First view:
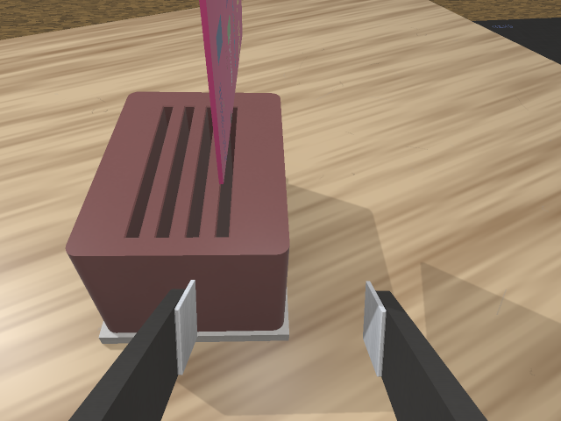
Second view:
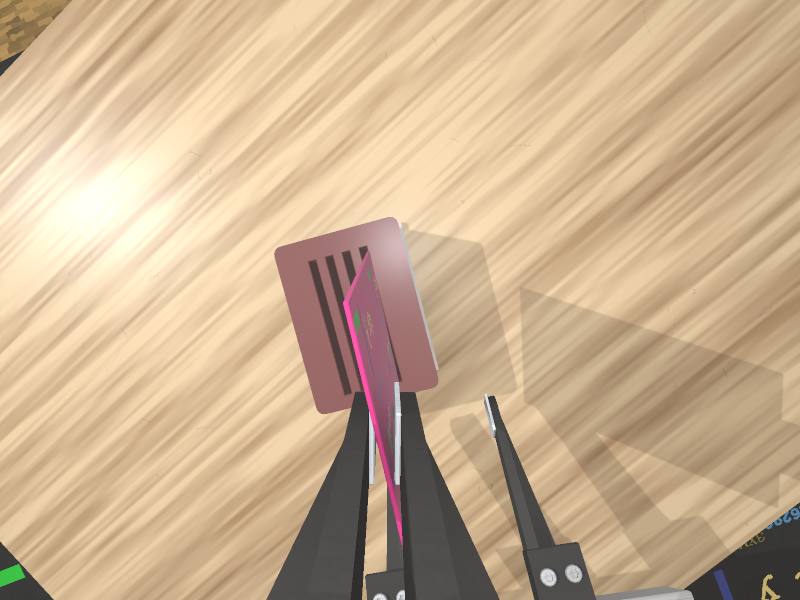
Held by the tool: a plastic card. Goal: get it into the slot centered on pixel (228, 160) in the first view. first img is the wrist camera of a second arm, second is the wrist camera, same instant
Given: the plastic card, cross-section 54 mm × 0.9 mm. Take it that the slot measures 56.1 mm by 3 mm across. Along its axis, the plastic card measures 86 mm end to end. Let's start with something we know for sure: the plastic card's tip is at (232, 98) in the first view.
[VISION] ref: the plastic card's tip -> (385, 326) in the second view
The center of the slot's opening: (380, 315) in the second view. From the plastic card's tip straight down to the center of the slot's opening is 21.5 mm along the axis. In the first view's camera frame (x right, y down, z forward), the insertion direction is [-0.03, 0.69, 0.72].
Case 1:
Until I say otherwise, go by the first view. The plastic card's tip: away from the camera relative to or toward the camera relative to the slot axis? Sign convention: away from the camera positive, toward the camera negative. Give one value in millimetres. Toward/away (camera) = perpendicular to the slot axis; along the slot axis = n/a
-2.7
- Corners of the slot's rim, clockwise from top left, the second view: (359, 248), (366, 246), (402, 381), (394, 383)
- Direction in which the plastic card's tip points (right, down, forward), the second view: [0.00, -0.21, 0.98]
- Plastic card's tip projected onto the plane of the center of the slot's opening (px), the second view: (388, 319)
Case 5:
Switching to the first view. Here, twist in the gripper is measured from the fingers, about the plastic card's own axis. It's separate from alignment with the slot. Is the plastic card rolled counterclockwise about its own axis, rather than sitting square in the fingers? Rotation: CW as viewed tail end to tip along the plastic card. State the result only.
Yes
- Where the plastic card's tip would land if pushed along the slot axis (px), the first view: (236, 166)
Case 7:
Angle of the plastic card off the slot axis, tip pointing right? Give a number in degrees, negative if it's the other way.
0
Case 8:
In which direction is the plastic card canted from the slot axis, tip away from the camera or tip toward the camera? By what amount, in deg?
8° away
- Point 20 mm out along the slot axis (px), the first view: (223, 98)
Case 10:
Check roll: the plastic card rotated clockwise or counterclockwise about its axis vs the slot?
Clockwise
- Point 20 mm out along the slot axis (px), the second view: (377, 320)
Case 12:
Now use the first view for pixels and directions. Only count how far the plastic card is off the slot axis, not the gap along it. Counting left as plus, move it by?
2.2 mm
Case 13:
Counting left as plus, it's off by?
-2.2 mm
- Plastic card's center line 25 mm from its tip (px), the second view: (384, 347)
